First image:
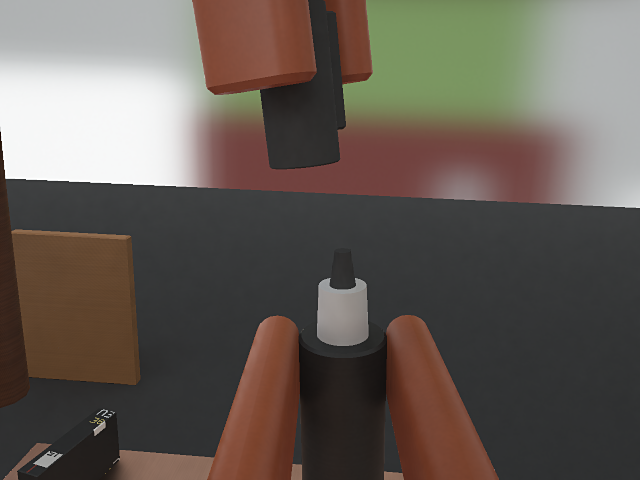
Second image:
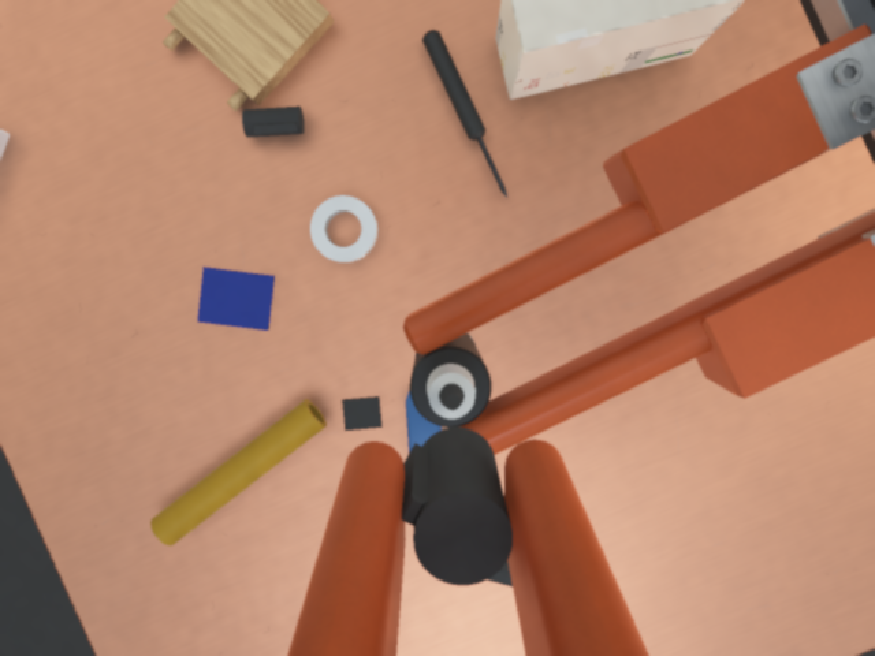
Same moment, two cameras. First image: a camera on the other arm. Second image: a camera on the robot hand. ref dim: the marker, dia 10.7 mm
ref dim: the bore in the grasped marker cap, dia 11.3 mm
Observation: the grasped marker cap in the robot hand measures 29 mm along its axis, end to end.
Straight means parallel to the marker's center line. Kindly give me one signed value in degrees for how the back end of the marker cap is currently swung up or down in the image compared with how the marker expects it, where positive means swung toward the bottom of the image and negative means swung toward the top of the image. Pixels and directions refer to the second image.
+6°
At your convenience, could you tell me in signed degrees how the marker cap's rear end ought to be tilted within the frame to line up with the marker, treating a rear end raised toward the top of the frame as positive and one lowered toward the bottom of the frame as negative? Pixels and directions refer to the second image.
+6°
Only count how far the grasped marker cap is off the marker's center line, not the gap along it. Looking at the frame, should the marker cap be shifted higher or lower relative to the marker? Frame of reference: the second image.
Higher
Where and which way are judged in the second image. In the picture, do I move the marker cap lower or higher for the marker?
Move it higher in the picture.
